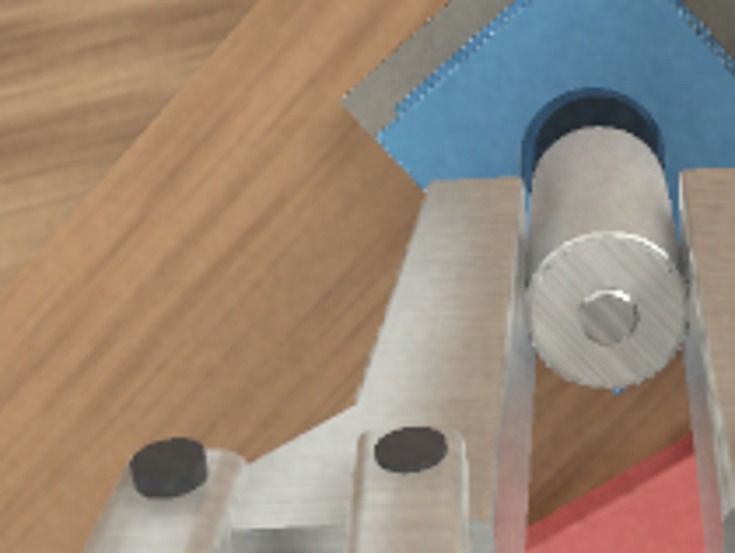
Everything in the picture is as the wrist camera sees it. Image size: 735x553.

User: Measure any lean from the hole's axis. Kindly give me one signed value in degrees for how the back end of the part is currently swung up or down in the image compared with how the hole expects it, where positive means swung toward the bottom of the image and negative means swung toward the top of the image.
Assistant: +3°
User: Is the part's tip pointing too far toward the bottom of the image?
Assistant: No
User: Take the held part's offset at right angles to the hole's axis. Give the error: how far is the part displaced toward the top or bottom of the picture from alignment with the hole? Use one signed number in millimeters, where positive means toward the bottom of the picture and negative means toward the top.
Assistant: -2 mm
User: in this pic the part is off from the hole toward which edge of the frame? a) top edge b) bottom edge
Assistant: a
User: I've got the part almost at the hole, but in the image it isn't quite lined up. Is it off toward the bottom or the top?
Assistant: top
